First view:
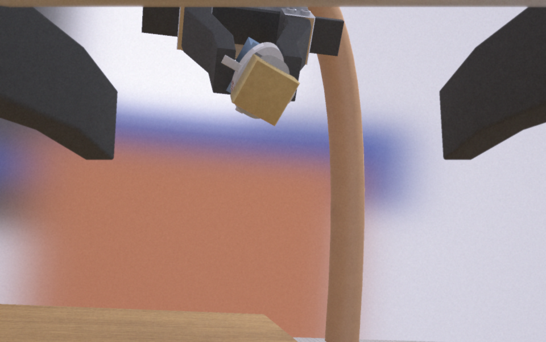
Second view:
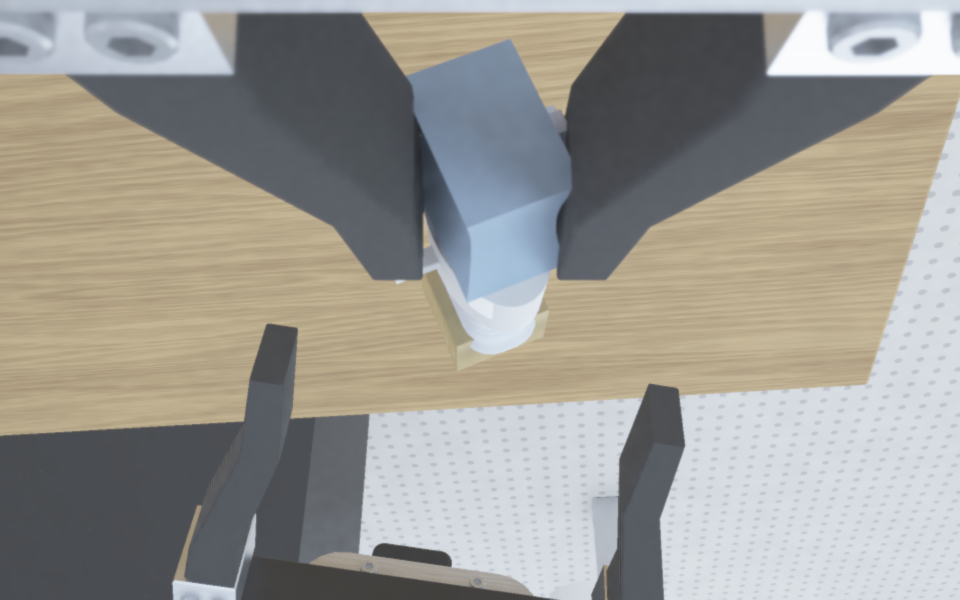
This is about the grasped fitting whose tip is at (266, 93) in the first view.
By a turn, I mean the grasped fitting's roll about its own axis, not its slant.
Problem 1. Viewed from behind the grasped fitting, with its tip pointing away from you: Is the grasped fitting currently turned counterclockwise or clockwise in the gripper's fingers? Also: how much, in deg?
23° counterclockwise

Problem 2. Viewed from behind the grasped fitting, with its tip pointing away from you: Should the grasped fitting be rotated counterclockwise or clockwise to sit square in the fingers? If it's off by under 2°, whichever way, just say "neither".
clockwise

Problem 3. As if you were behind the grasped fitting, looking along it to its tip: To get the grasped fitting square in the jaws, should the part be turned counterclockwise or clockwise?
clockwise
